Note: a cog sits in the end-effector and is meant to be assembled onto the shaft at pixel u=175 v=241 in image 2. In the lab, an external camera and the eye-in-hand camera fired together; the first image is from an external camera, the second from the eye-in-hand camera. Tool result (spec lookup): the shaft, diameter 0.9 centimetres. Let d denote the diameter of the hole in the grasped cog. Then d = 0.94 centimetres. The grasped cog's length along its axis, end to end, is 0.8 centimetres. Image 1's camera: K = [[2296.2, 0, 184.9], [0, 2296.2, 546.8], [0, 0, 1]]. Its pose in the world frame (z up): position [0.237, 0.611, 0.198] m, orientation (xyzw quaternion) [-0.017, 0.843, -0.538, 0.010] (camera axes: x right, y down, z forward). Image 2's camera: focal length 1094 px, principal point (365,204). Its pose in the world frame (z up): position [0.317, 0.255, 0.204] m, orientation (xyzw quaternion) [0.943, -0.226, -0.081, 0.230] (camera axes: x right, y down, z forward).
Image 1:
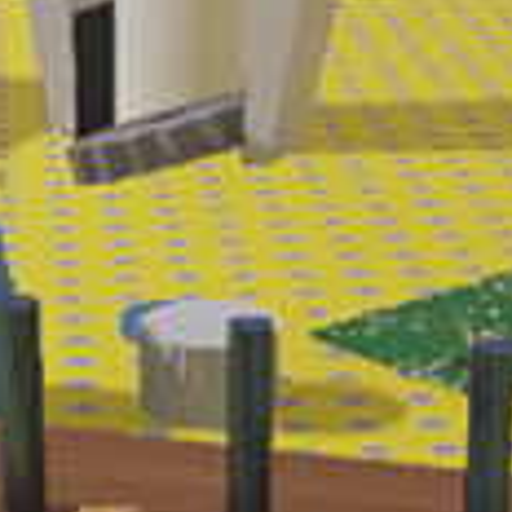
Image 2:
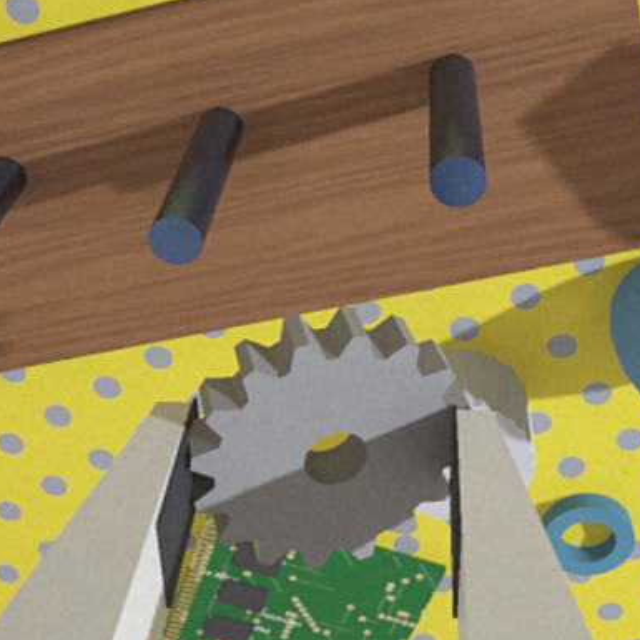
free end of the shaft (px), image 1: (251,322)
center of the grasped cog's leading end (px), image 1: (176,156)
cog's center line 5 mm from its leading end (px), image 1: (169,131)
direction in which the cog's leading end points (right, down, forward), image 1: [0.27, 0.93, 0.27]
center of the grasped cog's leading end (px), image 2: (323,425)
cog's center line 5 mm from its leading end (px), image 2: (331,447)
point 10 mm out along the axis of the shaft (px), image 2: (162,273)
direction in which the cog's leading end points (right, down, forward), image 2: [-0.26, -0.45, 0.85]
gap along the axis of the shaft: 25 mm
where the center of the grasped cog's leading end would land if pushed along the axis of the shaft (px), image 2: (336,328)
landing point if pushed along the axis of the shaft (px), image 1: (176,277)
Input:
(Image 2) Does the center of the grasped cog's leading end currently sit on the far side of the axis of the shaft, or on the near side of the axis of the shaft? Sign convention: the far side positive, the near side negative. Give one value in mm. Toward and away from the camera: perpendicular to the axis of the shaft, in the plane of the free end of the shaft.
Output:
9
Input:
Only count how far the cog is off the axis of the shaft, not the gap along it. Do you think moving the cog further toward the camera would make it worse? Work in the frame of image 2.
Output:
No
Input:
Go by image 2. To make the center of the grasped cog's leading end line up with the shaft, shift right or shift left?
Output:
left
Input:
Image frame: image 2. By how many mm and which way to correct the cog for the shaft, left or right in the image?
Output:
29 mm left
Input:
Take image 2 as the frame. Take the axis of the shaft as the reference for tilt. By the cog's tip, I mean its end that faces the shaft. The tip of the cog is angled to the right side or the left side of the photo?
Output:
It is angled to the left side.
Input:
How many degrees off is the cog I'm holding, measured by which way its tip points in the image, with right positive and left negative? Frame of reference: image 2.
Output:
-17°
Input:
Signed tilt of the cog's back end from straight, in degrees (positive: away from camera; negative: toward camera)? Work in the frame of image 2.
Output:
-5°
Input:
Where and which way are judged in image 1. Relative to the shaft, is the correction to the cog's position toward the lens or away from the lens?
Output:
Toward the lens
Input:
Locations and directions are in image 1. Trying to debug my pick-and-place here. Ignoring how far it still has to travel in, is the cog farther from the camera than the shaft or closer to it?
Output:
Farther
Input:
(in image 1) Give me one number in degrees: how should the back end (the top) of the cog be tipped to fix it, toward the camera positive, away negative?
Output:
+9°
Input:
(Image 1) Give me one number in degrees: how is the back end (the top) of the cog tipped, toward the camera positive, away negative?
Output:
-9°
